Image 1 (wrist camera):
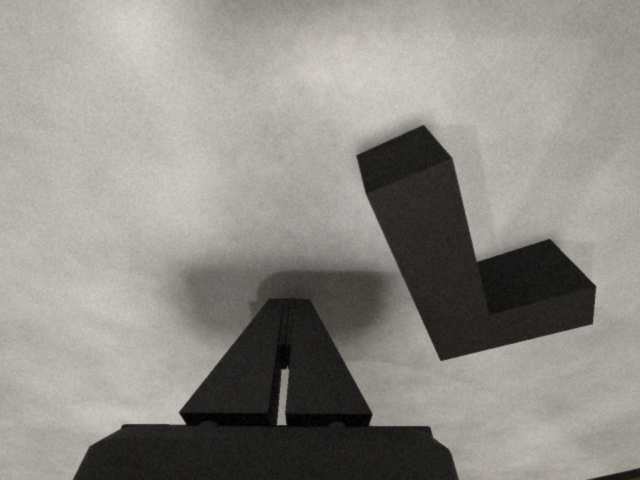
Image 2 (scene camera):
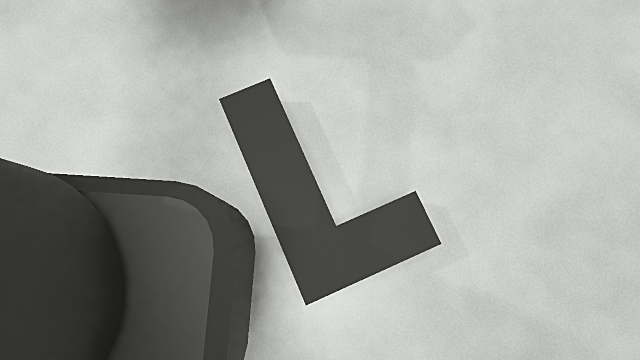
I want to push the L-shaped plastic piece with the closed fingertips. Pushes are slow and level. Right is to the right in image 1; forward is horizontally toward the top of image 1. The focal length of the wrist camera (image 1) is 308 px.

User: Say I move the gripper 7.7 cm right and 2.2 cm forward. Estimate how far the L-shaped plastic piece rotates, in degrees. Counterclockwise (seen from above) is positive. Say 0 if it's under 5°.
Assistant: 43

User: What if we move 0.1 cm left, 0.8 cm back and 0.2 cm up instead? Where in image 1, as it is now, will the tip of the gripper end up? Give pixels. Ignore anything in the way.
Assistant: (289, 325)

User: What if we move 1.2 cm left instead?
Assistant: (264, 310)

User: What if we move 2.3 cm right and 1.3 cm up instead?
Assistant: (344, 335)

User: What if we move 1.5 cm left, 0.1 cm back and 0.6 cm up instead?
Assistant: (255, 322)

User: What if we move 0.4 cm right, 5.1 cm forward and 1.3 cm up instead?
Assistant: (290, 236)

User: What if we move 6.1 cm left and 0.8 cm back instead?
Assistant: (158, 321)
